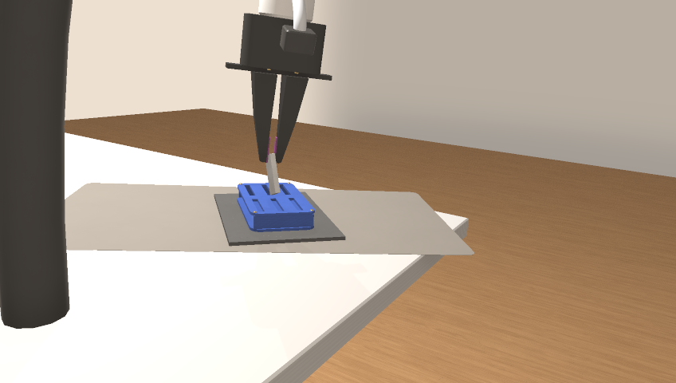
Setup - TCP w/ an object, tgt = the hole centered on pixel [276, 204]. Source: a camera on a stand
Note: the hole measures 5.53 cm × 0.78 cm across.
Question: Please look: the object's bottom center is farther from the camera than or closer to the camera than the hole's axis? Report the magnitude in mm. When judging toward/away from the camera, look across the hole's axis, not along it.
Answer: Unclear from this view: probably between 4 mm closer and 15 mm farther. I'd look again from closer, or from another side.

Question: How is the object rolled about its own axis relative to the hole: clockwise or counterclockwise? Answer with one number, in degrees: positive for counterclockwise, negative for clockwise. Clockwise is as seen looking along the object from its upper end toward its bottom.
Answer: -2.3

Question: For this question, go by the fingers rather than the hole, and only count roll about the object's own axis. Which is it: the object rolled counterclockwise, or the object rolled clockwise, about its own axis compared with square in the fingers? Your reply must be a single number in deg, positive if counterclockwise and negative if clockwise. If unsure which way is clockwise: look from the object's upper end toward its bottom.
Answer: -4.7

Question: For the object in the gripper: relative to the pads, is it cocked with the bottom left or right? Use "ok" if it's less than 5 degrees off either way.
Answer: right

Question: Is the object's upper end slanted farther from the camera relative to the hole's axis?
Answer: yes

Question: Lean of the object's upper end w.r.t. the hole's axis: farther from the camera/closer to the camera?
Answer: farther

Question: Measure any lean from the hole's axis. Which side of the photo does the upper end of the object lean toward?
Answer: The left.

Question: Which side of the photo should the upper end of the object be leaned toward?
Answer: The right.

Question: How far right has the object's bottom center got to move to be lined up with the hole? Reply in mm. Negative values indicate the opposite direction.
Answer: 3

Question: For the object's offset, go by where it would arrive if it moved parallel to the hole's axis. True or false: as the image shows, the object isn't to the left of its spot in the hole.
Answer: False
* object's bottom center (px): (275, 194)
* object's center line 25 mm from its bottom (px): (272, 174)
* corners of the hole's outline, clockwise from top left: (270, 198), (275, 198), (284, 210), (278, 211)
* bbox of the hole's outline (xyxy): [270, 198, 284, 211]
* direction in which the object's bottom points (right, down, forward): [0.14, 0.99, -0.02]
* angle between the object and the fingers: 23.5 degrees
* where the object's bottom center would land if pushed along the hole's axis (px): (274, 201)
